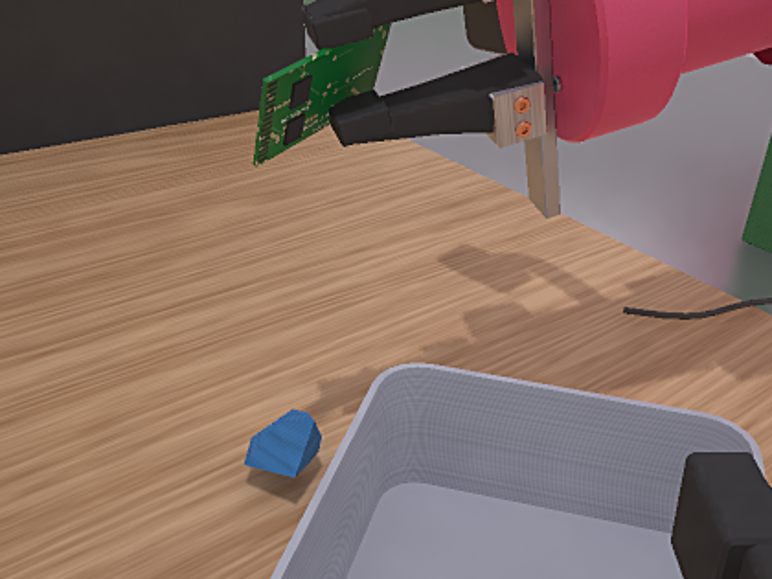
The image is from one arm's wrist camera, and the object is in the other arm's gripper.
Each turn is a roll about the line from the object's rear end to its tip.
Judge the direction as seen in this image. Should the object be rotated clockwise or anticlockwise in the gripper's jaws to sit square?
Anticlockwise
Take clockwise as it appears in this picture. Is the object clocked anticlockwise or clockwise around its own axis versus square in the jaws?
Clockwise
